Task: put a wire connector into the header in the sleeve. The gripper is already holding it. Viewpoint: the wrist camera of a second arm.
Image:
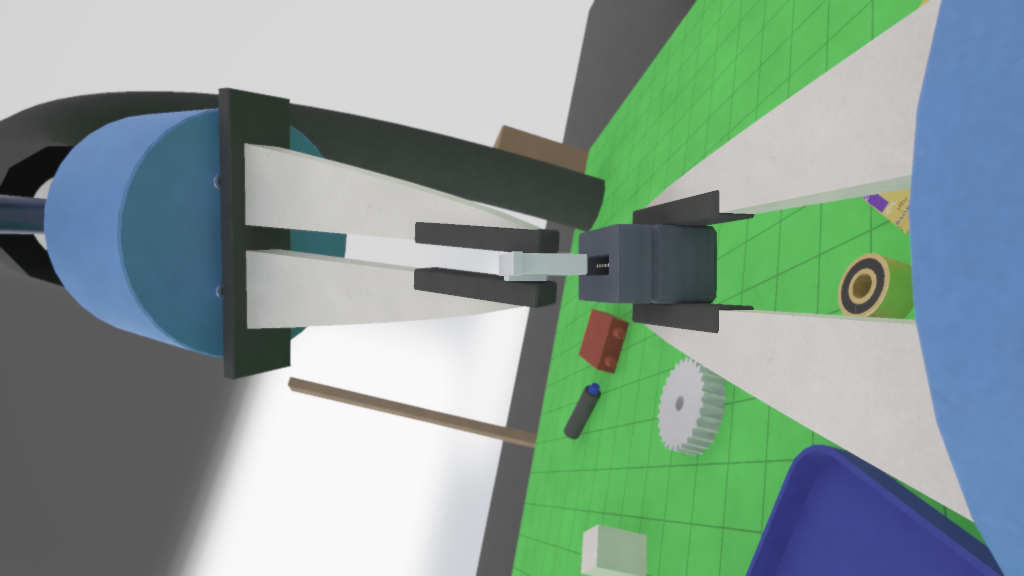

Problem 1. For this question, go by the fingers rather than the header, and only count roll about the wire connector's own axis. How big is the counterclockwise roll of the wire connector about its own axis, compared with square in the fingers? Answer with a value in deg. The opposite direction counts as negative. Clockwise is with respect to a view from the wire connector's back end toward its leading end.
+8

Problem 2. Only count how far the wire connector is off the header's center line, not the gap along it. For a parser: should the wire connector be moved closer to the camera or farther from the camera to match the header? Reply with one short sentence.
It should be moved farther from the camera.

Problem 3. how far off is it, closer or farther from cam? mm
closer, 5.1 mm

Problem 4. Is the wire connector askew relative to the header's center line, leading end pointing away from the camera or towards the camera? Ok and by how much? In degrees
0°

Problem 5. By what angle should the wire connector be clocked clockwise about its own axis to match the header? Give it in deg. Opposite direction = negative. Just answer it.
0

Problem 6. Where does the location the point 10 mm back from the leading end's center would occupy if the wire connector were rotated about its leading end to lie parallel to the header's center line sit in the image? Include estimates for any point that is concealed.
[534, 264]

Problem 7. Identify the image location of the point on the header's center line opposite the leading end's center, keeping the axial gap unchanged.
[570, 265]

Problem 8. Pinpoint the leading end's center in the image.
[576, 265]

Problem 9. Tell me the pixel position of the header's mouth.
[596, 265]

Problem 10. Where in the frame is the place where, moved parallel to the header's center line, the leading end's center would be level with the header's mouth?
[603, 265]

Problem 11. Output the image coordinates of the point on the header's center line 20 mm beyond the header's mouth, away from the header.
[515, 264]

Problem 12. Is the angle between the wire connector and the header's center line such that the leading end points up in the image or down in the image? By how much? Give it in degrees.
0°

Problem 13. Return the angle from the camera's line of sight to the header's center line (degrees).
71
